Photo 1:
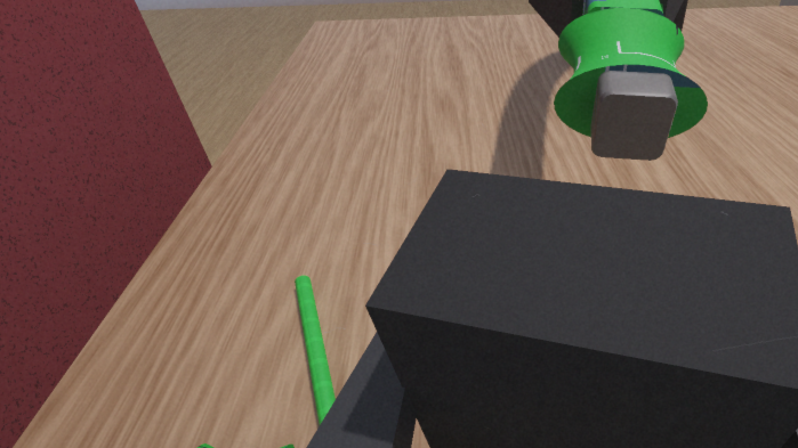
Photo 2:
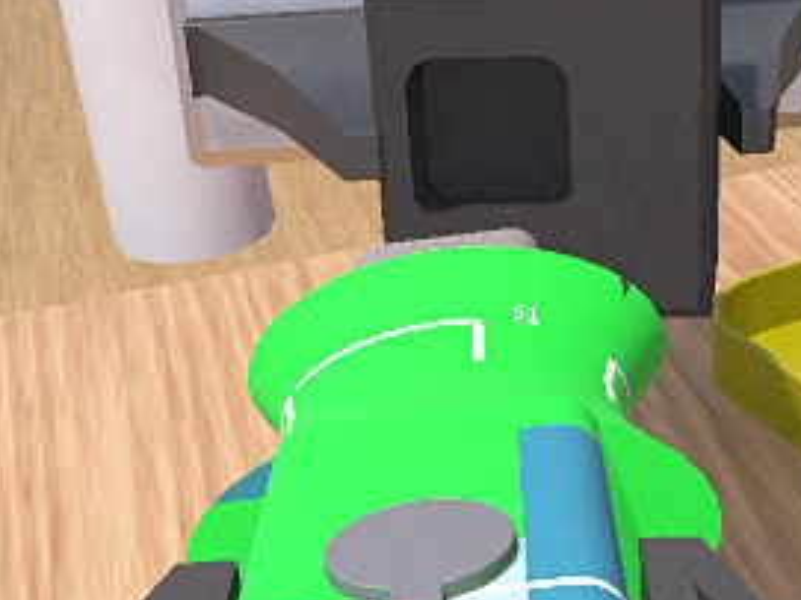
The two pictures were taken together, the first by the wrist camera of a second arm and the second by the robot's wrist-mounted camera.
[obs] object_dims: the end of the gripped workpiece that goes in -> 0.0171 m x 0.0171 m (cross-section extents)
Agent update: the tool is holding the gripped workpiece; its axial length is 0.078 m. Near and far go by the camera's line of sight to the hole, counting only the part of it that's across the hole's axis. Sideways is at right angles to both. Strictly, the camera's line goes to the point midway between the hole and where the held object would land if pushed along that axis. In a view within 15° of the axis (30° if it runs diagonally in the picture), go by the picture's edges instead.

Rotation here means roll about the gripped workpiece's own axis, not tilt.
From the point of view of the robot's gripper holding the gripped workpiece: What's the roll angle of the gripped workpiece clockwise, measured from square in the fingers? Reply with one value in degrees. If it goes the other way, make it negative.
-4
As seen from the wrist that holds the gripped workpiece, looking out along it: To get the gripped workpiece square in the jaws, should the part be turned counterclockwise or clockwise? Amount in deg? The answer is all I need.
4° clockwise
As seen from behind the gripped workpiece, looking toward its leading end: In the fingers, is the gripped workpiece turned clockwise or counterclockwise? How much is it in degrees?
4° counterclockwise
